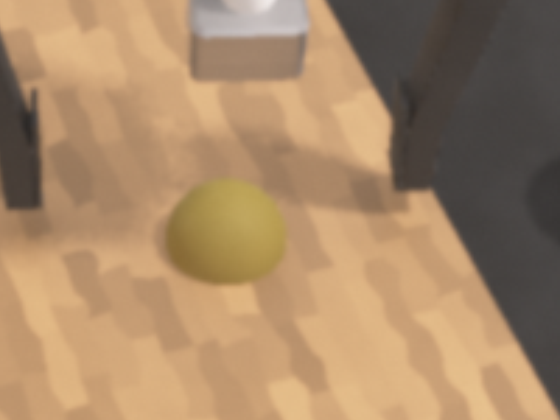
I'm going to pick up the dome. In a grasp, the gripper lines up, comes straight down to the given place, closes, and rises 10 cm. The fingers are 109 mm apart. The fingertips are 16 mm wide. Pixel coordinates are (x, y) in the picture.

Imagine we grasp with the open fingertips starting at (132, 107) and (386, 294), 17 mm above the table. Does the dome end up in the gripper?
No.
